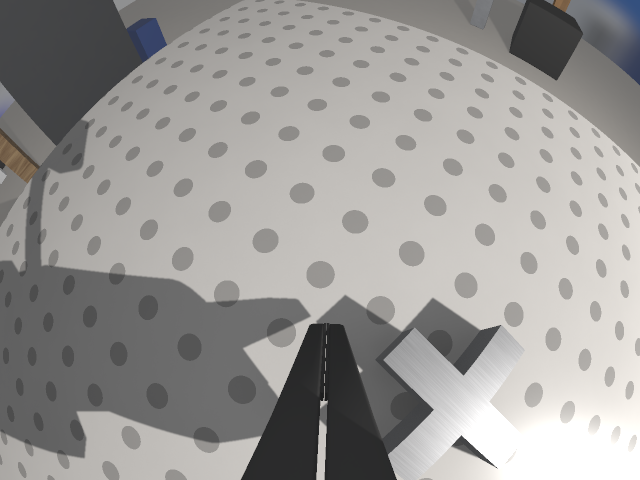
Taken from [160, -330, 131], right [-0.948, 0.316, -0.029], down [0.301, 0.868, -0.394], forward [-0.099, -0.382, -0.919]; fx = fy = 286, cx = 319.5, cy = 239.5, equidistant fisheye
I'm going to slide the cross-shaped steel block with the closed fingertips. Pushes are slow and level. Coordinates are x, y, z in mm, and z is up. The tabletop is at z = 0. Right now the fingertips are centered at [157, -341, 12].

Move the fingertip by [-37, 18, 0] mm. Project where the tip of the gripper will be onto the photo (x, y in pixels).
[423, 336]

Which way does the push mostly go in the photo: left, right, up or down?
right

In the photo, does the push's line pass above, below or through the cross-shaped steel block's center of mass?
Above it

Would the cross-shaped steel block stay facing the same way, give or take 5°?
No

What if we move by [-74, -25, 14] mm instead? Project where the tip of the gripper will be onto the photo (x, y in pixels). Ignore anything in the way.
[463, 209]

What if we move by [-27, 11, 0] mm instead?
[395, 330]

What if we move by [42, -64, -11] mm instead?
[212, 235]
